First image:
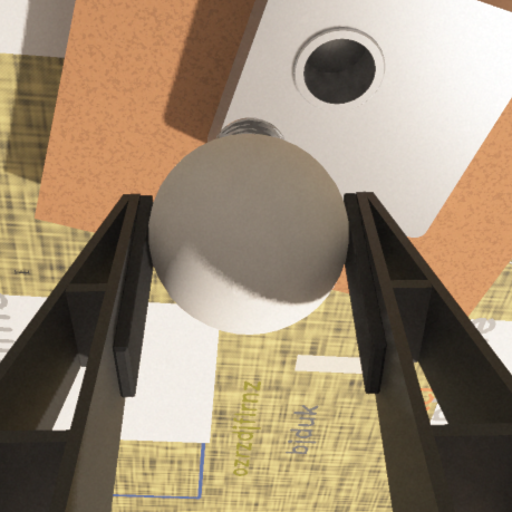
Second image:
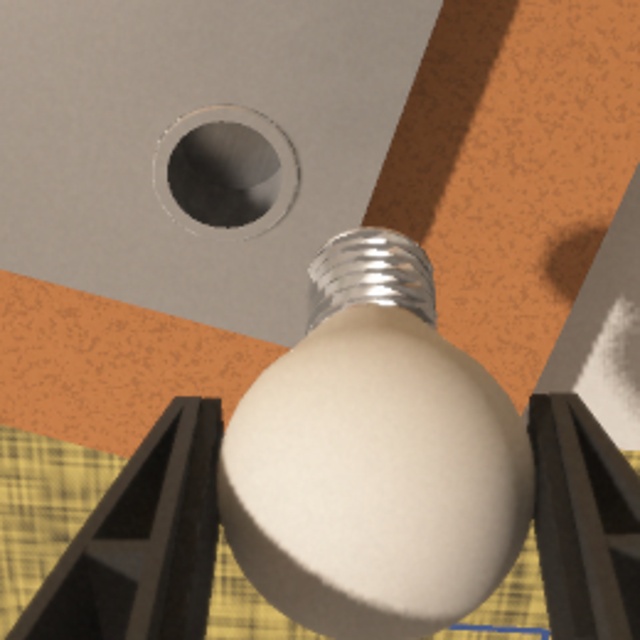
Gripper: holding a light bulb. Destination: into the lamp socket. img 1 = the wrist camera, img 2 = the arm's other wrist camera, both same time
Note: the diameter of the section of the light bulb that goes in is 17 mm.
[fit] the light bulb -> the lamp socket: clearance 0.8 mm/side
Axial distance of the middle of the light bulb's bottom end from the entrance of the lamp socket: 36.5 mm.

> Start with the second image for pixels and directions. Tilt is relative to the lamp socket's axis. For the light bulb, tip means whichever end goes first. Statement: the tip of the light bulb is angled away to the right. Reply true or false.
false

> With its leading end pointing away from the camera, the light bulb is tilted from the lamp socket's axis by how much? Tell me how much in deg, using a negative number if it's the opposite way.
-11
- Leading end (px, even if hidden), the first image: x=250, y=152
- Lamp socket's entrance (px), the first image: x=339, y=72
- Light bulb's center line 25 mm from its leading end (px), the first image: x=249, y=202
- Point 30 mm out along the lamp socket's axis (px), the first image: x=352, y=136
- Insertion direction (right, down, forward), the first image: [-0.02, -0.67, 0.74]
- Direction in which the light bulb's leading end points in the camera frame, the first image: [-0.01, -0.50, 0.86]
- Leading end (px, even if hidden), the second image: x=370, y=274
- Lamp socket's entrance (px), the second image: x=224, y=175
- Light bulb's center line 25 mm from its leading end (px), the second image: x=373, y=404
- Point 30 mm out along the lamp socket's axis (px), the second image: x=202, y=254
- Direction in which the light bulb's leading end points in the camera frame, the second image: [-0.03, -0.74, 0.67]
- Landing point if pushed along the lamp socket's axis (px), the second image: x=370, y=175
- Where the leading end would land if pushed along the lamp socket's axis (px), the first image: x=249, y=71

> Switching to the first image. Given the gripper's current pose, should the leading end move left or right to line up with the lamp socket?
Right
